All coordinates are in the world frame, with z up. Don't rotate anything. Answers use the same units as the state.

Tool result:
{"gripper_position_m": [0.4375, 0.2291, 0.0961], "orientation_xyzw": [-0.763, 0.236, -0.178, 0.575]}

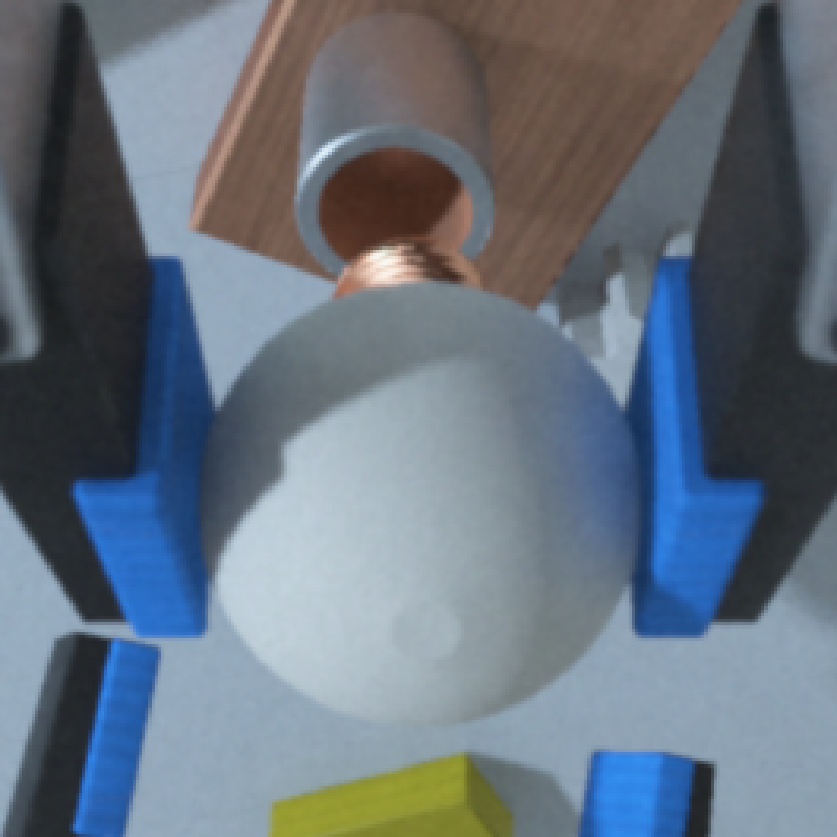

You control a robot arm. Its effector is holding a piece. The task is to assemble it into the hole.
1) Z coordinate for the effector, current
0.0961 m

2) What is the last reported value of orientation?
[-0.763, 0.236, -0.178, 0.575]

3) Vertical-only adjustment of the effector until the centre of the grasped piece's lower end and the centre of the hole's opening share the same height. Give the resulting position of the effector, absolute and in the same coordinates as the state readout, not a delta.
[0.4375, 0.2291, 0.0719]
